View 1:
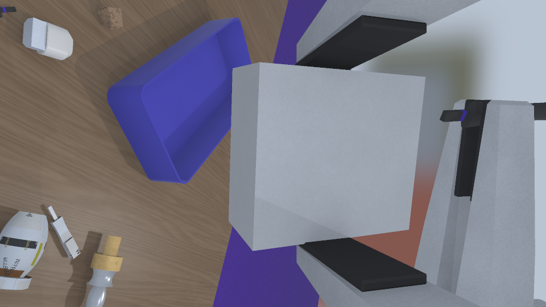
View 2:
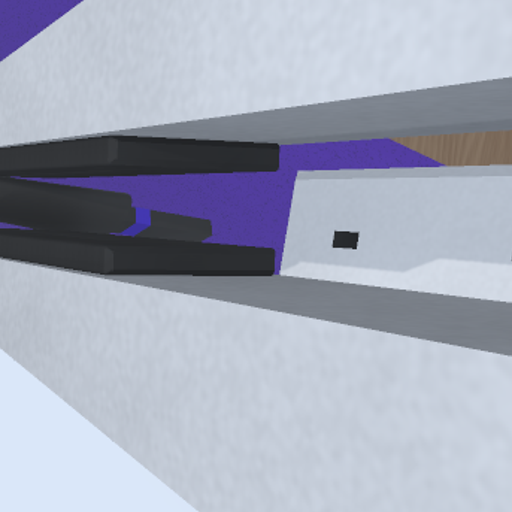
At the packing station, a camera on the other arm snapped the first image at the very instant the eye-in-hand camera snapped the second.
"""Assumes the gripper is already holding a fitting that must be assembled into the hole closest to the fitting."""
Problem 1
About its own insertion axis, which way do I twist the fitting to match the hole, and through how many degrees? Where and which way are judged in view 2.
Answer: Clockwise, through 22 degrees.
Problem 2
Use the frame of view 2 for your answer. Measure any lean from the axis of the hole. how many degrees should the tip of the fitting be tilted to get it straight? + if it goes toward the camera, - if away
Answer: -3°
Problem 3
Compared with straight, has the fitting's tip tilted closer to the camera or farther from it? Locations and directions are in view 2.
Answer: Closer to the camera.
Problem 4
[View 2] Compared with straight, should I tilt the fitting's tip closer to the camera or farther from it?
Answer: Farther from the camera.
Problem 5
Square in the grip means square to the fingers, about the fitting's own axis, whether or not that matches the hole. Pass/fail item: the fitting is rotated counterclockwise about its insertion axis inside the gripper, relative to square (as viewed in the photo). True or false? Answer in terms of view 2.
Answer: True
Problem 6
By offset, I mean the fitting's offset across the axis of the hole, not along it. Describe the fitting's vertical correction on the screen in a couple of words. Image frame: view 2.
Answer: Move it up
